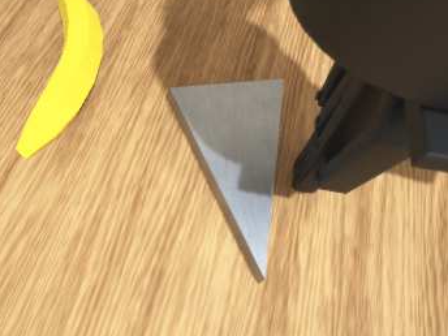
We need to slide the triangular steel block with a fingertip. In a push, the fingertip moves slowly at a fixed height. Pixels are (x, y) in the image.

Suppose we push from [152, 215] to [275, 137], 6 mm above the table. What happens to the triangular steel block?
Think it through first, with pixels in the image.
In the image, it goes mostly right.
The center of mass is at [235, 143].
The push's line passes below the center of mass.
Pushing right, below the center of mass, turns it counterclockwise.
Answer: It slides, and turns counterclockwise by about 40° (seen from above).
